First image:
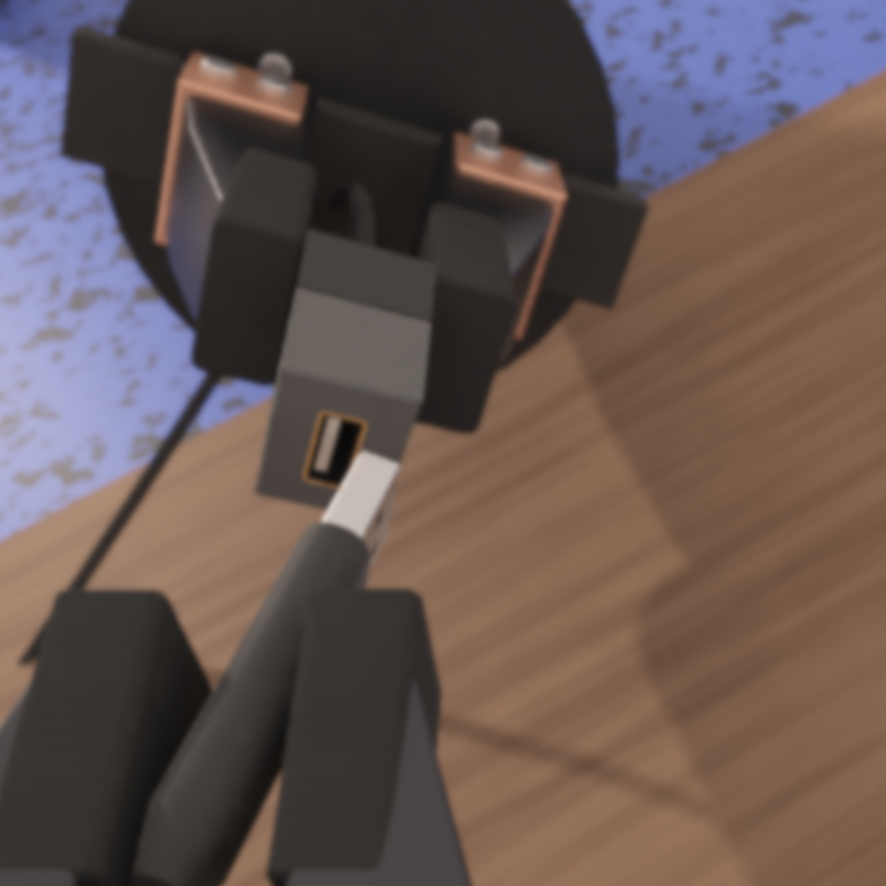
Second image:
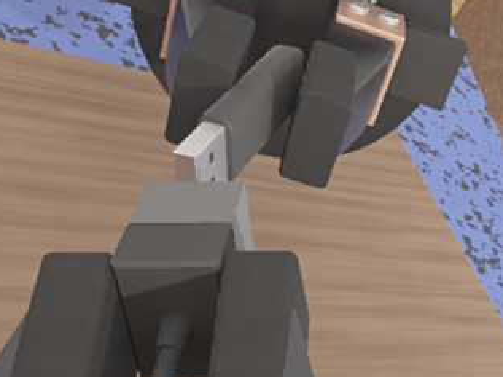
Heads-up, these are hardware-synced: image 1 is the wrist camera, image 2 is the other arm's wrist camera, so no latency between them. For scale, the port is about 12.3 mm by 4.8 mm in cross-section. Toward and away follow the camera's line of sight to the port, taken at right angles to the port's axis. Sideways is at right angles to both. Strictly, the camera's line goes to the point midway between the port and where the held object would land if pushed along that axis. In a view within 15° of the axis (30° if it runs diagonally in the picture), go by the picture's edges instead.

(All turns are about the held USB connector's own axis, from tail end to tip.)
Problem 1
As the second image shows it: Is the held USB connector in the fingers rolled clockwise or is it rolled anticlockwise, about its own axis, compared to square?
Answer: anticlockwise

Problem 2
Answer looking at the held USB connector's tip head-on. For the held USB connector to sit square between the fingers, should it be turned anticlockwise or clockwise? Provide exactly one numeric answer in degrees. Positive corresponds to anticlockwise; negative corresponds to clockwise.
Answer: -14.6

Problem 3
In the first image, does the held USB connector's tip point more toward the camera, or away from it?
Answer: away

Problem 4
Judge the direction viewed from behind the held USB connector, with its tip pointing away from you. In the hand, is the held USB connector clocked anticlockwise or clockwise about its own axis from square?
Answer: clockwise
